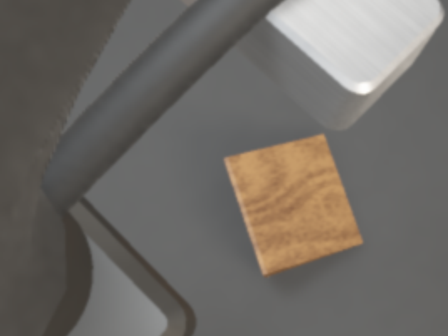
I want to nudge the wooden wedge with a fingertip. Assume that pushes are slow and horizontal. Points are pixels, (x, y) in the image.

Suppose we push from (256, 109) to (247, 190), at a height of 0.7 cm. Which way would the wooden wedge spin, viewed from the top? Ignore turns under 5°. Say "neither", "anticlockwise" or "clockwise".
anticlockwise
